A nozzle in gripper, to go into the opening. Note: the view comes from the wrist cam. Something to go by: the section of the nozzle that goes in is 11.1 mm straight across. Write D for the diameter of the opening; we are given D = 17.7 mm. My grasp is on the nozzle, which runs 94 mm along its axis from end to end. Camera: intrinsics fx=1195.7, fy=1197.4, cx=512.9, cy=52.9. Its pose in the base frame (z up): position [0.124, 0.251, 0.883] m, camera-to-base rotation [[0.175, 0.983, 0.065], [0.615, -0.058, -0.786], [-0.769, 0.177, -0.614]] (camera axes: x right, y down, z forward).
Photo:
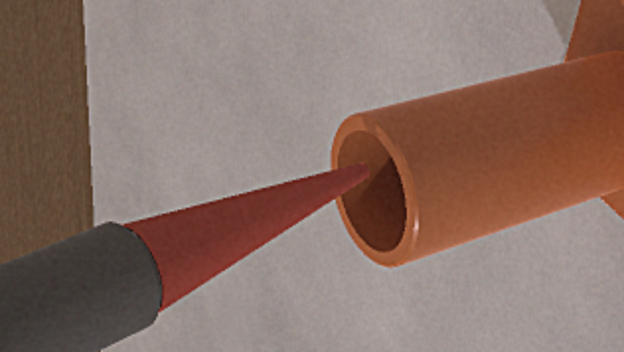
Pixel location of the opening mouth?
(370, 191)

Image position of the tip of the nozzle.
(364, 170)

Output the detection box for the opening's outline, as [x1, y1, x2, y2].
[337, 130, 406, 252]

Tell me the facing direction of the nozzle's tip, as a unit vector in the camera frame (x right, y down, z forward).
[0.63, -0.25, 0.74]

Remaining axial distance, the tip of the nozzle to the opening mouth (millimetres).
4 mm

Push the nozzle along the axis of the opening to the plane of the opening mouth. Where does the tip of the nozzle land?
(385, 164)

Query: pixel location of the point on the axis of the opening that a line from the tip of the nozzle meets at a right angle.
(349, 197)

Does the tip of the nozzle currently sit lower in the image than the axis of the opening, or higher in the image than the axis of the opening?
higher

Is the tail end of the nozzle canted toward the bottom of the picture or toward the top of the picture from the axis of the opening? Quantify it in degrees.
down, 6 degrees

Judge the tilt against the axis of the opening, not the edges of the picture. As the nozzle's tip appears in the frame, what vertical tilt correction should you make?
Tip tilted down

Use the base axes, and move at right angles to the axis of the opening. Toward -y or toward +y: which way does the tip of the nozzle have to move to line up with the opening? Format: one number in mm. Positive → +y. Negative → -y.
-5

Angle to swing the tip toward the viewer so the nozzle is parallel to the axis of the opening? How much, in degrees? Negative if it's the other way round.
+9

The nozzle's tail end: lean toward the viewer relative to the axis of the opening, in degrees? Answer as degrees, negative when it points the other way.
+9

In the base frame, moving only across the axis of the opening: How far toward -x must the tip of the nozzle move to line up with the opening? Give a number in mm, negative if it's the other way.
-4

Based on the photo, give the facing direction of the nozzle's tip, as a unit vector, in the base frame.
[-0.08, -0.18, -0.98]

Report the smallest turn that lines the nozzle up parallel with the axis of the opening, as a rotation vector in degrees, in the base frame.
[10, -5, 0]

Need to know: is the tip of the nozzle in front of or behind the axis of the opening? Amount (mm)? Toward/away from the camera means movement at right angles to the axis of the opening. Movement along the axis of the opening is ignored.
in front, 6 mm

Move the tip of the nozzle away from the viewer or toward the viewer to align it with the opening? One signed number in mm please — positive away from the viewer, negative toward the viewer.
+6
